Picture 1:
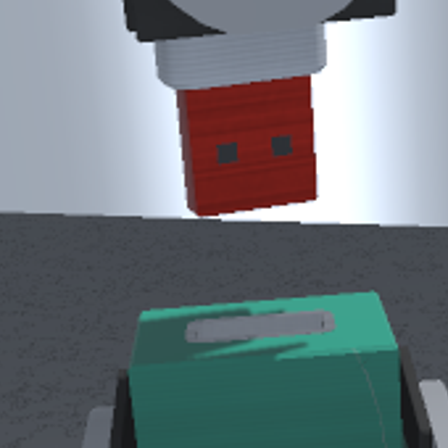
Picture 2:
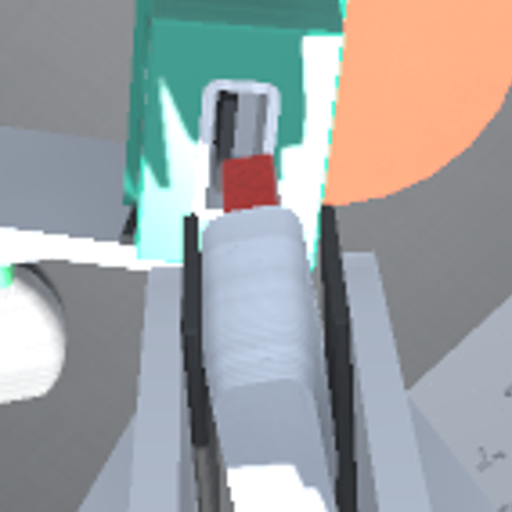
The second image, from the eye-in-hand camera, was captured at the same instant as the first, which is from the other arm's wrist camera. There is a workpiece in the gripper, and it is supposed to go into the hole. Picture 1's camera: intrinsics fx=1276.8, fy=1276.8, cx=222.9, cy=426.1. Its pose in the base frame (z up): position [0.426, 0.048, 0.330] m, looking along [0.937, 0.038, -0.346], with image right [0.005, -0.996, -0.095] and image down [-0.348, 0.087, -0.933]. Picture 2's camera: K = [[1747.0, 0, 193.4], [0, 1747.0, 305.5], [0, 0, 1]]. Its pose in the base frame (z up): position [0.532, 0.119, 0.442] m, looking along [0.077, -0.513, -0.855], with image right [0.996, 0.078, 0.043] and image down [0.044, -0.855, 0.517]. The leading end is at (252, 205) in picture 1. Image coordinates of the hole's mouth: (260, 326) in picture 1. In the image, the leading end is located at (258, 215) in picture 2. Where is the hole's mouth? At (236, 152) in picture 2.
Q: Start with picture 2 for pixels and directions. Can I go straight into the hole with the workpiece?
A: Not yet. Turn the workpiece 15° clockwise, as seen from its back end. Move the workpiece 1.7 mm left. Then push it straight in.
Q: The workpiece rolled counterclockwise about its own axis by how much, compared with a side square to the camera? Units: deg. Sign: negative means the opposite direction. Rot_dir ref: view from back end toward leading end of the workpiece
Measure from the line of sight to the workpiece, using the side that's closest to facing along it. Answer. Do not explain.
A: 6
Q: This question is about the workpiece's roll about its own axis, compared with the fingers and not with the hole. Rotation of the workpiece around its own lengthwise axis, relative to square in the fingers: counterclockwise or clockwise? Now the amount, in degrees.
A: counterclockwise, 6°
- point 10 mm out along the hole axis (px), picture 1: (252, 226)
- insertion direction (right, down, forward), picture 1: [0.09, 0.92, 0.39]
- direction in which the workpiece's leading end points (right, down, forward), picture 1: [0.09, 0.92, 0.39]
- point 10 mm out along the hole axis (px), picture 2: (238, 203)
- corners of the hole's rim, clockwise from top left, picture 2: (215, 89), (269, 93), (256, 213), (204, 209)
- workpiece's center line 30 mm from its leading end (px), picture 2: (271, 412)
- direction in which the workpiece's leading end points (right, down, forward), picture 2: [0.00, -0.52, 0.85]
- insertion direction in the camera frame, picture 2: [0.00, -0.52, 0.85]
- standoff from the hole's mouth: 11.7 mm
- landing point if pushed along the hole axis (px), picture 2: (254, 156)
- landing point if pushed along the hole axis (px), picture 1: (261, 320)
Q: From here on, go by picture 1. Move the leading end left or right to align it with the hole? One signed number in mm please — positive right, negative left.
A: -0.2
